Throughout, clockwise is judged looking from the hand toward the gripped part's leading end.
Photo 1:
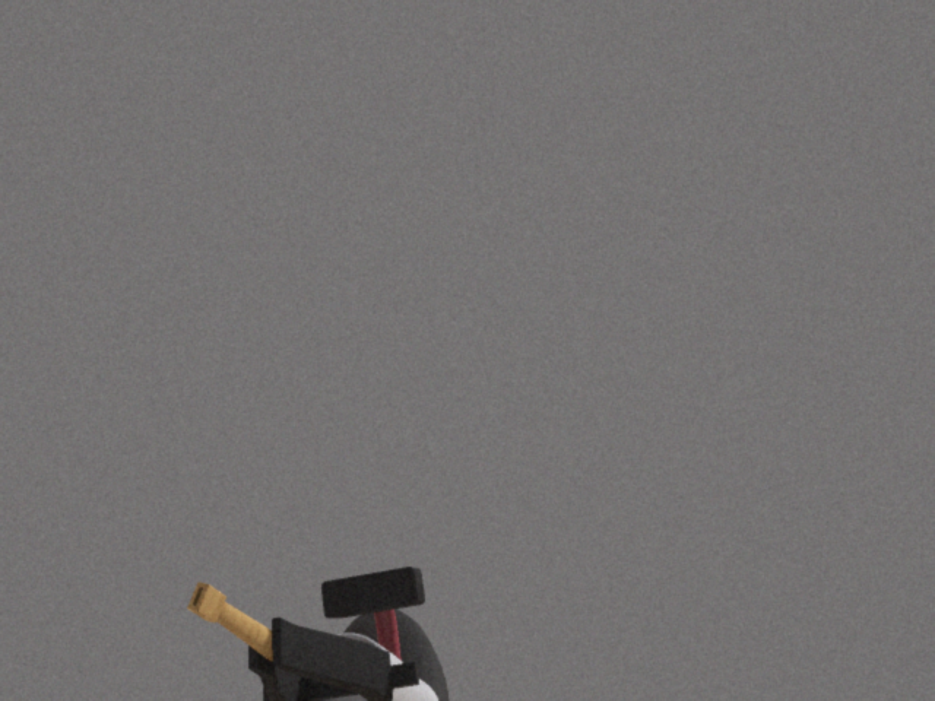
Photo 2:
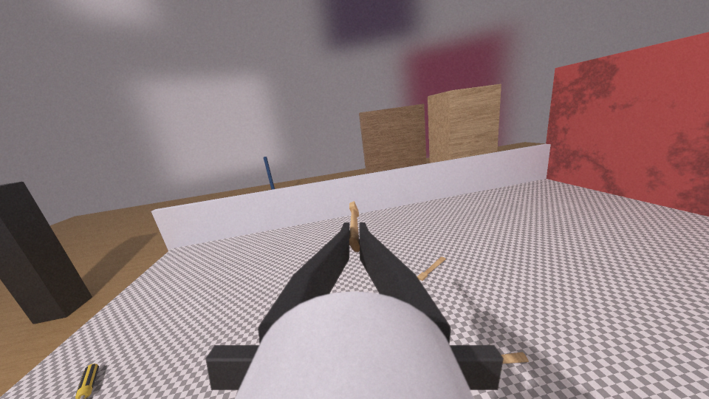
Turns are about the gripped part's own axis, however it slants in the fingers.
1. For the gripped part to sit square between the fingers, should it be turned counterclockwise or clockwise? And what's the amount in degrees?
23 degrees clockwise
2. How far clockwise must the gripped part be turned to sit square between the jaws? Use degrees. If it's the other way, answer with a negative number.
+23
